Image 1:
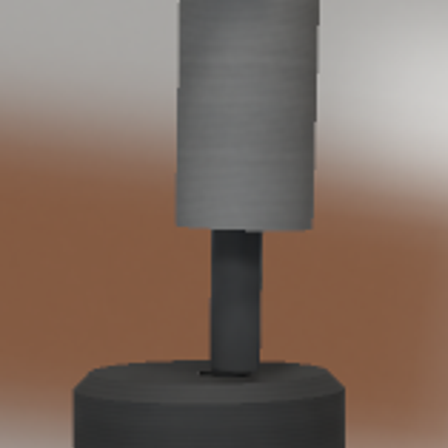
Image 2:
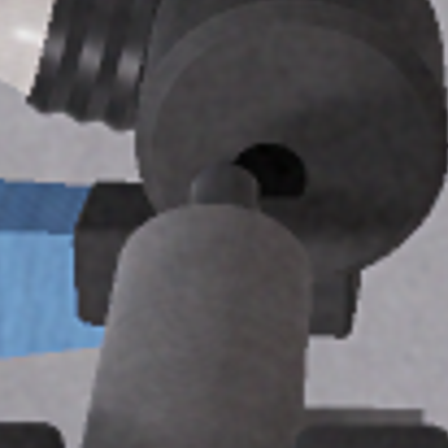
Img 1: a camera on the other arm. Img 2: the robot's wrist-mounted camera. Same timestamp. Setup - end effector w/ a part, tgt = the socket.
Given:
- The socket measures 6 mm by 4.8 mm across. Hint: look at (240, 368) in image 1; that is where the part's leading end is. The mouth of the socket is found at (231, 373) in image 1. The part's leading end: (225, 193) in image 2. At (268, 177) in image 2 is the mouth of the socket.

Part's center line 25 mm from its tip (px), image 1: (247, 75)
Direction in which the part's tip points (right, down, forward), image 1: [-0.03, 0.99, 0.15]
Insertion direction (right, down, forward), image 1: [0.00, 0.99, 0.12]
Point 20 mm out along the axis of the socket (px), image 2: (260, 306)
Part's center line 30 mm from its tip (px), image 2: (196, 411)
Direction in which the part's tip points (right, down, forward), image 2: [0.05, -0.51, 0.86]
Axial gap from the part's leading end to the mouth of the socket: 0.08 cm
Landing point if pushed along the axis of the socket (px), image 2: (226, 189)
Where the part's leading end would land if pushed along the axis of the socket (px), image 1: (240, 377)
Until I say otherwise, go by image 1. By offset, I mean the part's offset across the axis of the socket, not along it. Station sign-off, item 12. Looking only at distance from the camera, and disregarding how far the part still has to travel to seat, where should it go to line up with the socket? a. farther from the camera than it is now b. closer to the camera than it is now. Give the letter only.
a
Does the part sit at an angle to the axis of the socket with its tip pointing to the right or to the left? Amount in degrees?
Left, 2°
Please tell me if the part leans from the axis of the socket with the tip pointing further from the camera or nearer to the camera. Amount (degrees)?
Further, 1°
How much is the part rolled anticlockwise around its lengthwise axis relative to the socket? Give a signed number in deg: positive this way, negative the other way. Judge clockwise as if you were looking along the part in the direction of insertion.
0
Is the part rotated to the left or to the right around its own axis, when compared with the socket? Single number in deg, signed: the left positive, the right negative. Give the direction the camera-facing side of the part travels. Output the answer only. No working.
0
